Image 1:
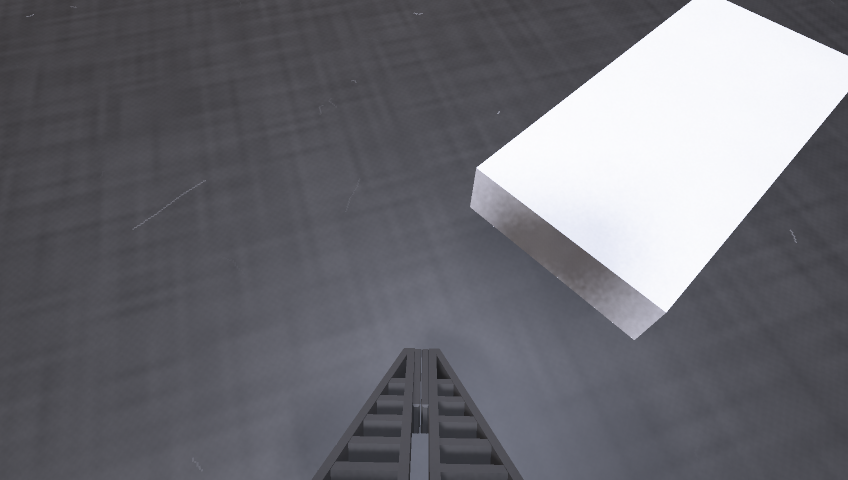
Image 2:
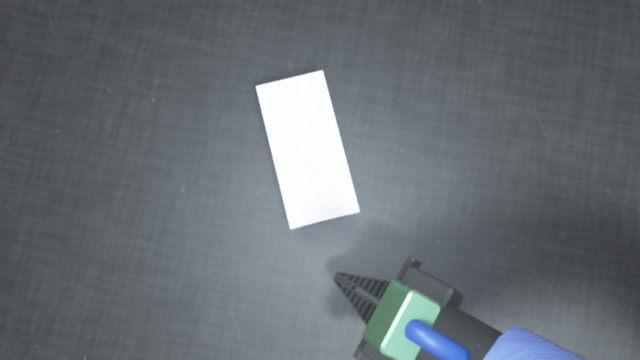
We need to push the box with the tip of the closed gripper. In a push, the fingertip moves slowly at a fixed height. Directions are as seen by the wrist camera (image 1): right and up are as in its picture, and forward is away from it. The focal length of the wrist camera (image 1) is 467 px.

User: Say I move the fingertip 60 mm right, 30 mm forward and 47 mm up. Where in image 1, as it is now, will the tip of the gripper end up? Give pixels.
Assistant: [615, 184]

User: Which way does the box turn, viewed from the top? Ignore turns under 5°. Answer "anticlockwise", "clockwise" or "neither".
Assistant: neither

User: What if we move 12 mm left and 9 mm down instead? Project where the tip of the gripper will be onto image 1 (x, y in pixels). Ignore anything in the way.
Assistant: [373, 399]

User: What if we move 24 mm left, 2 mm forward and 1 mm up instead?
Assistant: [325, 355]

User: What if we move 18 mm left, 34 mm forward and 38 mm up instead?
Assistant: [366, 212]

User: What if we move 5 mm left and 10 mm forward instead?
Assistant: [404, 350]

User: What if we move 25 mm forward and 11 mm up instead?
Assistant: [422, 303]
